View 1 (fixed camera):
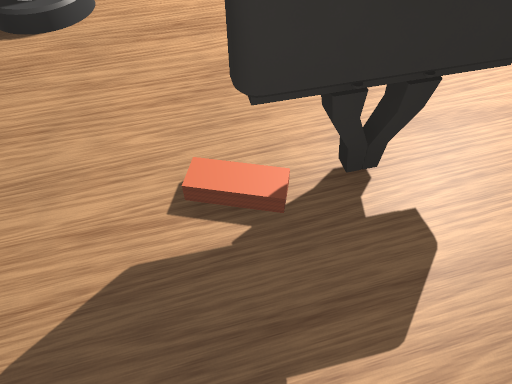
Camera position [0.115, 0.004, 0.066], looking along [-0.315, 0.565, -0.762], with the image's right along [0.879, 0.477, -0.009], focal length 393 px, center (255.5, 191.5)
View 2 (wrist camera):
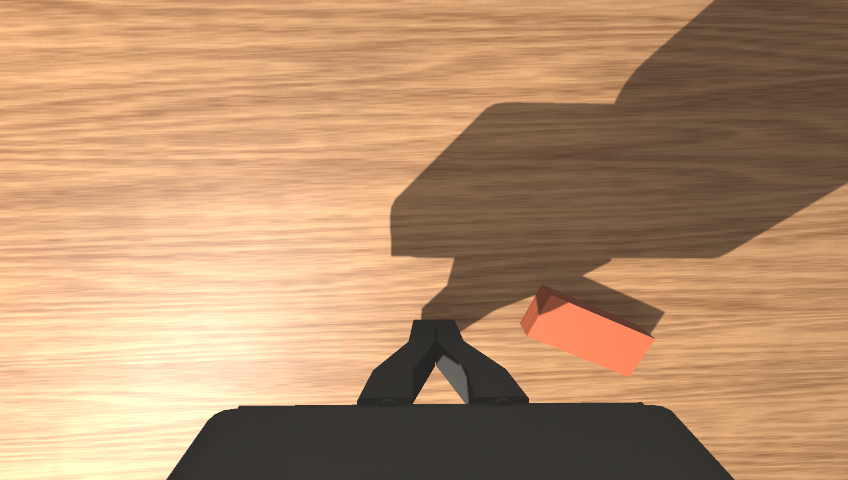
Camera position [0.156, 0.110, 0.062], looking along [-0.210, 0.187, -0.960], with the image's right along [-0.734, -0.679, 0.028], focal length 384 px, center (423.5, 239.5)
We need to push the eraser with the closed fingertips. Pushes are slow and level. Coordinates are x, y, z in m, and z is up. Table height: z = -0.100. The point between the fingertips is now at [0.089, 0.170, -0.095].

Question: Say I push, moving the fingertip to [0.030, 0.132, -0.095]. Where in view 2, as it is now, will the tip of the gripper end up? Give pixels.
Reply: [579, 352]

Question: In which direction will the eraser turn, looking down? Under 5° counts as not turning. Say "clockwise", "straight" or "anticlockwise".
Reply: straight

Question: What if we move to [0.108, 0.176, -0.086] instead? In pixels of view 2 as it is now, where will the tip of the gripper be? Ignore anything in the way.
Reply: [392, 323]
